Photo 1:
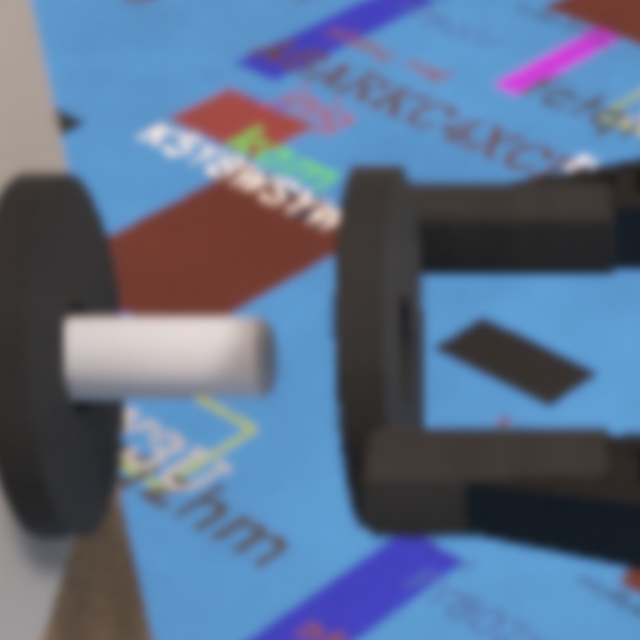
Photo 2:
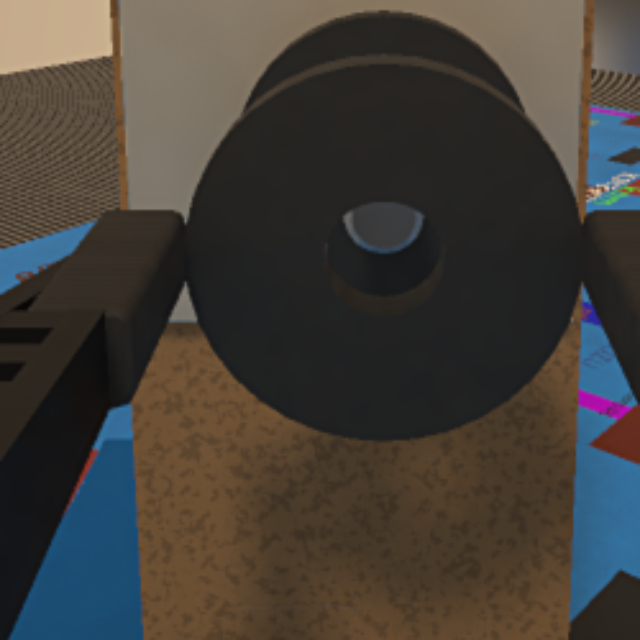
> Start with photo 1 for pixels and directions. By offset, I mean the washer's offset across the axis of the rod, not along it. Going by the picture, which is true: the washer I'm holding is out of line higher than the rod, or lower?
higher
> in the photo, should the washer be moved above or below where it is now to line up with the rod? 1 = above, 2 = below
2
